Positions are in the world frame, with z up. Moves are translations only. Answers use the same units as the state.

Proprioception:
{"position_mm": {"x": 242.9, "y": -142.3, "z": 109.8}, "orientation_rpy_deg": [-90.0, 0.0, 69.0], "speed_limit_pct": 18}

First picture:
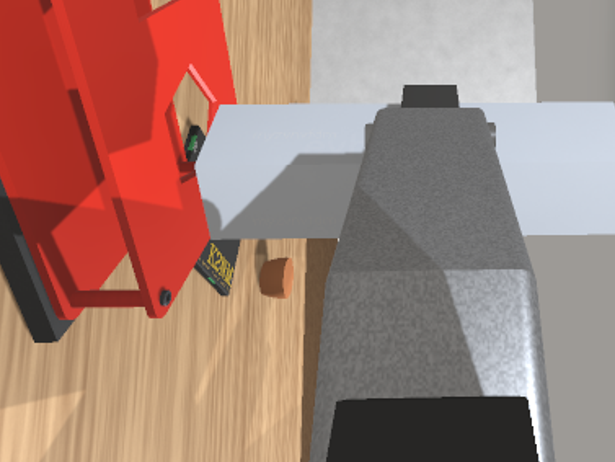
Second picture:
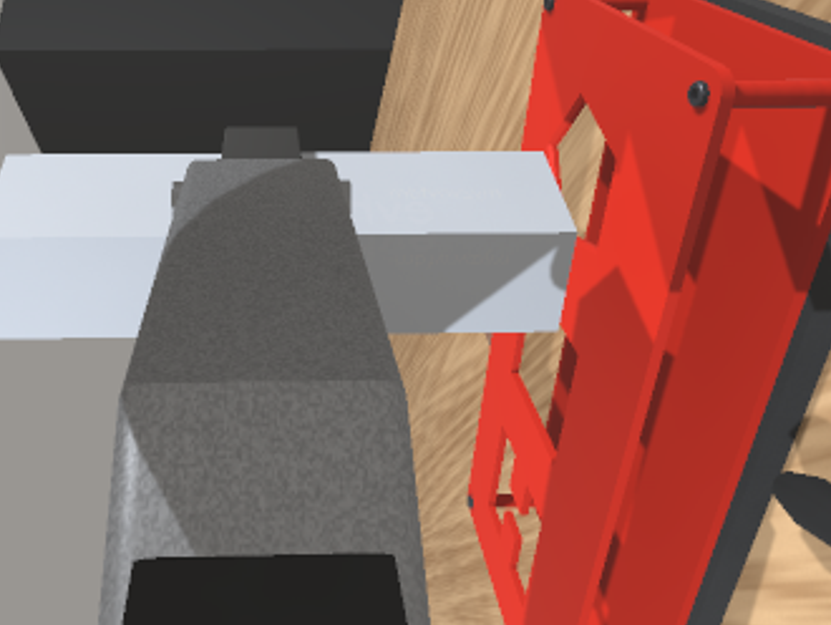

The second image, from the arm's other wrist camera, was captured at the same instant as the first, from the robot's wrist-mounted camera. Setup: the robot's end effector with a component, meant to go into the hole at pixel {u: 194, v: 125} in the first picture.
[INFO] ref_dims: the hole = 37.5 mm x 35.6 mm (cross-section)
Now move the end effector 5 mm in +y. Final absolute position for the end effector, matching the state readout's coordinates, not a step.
{"x": 242.9, "y": -137.3, "z": 109.8}
